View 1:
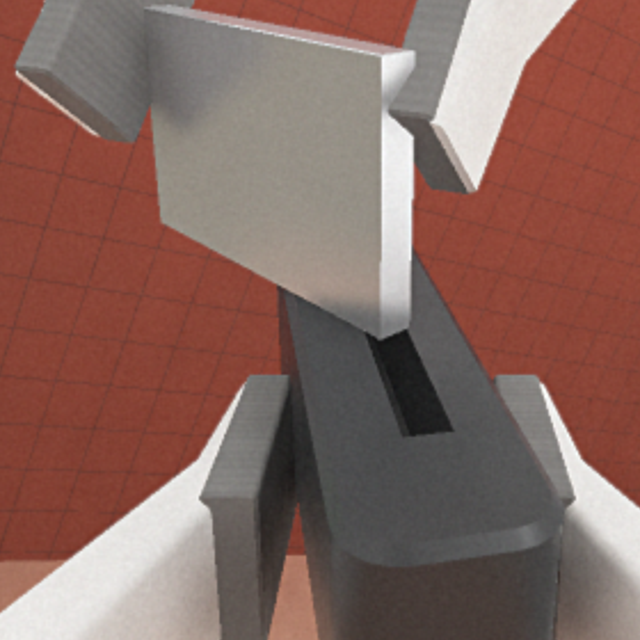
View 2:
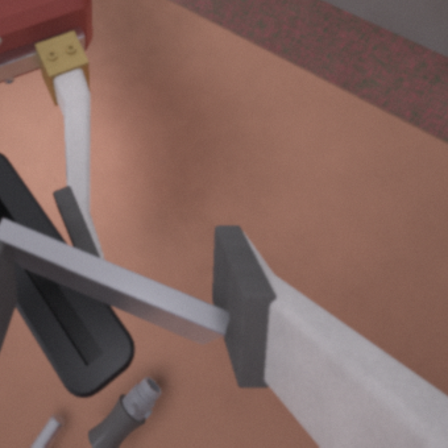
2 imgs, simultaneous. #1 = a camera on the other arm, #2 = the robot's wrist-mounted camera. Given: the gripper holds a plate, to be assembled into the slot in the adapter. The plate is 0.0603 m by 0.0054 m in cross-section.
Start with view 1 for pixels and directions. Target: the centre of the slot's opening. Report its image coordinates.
(379, 314)
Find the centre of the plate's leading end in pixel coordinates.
(268, 268)
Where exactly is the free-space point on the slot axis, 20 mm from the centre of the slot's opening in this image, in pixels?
(379, 182)
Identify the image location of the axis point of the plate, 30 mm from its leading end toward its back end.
(260, 83)
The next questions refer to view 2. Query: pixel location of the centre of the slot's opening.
(39, 274)
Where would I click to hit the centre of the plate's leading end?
(111, 296)
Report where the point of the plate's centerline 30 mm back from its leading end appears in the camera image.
(109, 279)
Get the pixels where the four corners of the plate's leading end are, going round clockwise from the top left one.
(29, 251), (207, 327), (201, 345), (21, 267)
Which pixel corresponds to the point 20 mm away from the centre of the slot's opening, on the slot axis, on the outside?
(28, 262)
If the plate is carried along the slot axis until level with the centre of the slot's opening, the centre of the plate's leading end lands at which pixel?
(112, 296)
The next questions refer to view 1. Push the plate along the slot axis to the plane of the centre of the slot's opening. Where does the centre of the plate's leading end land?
(268, 269)
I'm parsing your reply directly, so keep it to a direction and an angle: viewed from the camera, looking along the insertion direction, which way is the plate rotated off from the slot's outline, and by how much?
counterclockwise 31°
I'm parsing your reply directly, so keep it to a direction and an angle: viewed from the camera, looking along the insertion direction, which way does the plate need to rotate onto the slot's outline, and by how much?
clockwise 31°
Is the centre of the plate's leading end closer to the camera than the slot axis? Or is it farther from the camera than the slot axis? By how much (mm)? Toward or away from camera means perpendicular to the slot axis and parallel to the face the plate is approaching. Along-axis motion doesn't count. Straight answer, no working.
Farther, 17.3 mm
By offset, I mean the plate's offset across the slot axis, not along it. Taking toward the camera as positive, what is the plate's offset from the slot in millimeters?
-17.3 mm
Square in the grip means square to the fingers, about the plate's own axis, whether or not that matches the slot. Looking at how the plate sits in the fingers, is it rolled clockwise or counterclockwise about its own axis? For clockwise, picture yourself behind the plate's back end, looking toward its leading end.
Clockwise
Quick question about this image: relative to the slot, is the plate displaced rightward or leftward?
It's displaced leftward.
